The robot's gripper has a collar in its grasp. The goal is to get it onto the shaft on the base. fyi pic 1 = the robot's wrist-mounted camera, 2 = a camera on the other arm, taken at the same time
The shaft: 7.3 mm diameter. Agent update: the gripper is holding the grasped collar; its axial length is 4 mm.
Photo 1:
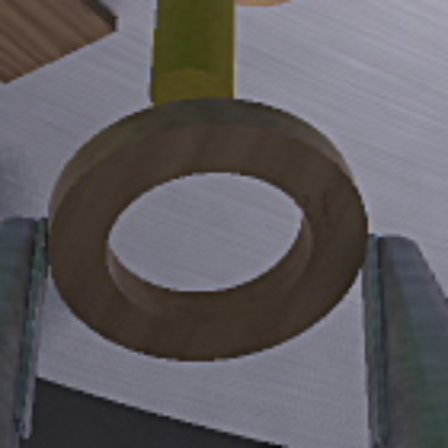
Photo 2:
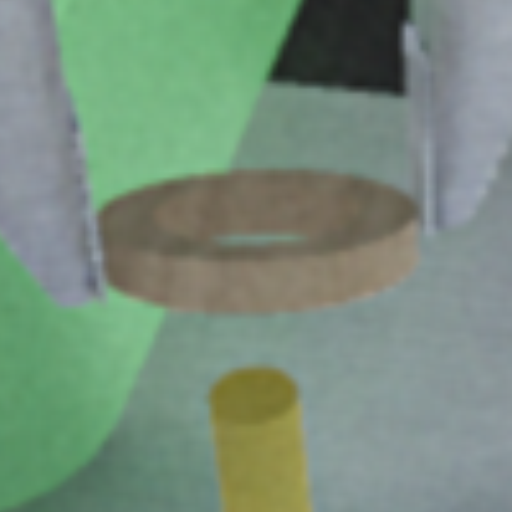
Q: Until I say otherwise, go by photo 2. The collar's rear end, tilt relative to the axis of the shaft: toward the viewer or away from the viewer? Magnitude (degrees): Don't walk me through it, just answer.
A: away, 20°

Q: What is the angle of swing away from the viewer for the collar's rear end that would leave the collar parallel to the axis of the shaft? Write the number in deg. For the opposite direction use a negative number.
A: -20

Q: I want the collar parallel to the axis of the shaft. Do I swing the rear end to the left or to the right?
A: left

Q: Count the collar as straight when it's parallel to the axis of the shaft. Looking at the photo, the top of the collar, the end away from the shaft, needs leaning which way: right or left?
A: left

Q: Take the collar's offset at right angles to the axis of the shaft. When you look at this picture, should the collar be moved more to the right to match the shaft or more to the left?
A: left
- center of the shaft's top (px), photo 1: (191, 95)
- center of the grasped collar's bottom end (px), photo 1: (204, 220)
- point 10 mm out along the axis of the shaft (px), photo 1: (186, 187)
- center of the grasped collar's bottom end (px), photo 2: (258, 264)
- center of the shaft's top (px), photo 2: (253, 394)
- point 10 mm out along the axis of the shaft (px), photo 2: (242, 296)
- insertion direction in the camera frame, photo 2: [0.05, 0.76, 0.65]
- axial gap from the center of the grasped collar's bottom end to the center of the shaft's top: 13.1 mm
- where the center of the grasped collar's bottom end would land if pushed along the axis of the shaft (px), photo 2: (272, 394)
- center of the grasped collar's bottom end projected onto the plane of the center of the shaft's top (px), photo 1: (208, 99)

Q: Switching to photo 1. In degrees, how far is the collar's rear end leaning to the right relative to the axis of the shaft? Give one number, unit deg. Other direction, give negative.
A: 7
